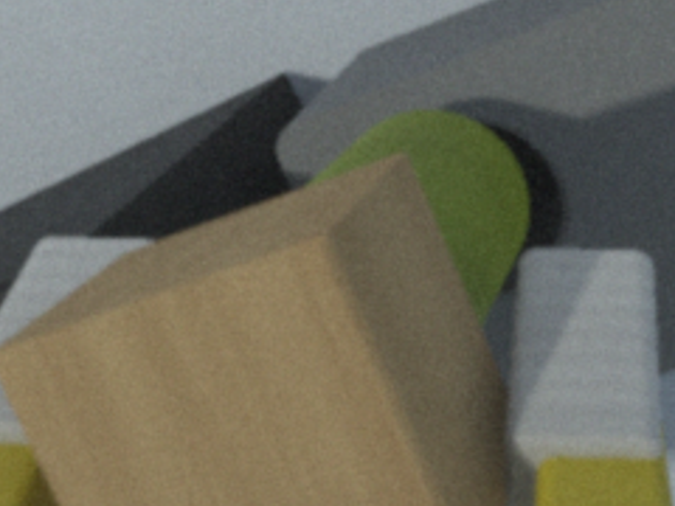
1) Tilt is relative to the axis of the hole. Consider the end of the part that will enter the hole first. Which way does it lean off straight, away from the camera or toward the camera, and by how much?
Toward the camera, 3°
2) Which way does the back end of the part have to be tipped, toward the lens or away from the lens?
Toward the lens
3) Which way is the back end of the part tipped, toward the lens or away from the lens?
Away from the lens
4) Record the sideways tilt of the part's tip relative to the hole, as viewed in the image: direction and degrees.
Right, 6°
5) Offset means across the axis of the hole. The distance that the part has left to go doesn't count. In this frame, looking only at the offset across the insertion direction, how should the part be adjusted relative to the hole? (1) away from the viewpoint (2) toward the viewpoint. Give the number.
1
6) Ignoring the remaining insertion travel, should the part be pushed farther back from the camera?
Yes.
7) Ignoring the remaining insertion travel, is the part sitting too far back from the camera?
No.
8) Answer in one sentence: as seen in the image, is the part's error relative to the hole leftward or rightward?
Its error is leftward.
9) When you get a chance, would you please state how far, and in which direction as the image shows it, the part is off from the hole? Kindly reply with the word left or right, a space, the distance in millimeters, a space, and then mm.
left 4.2 mm
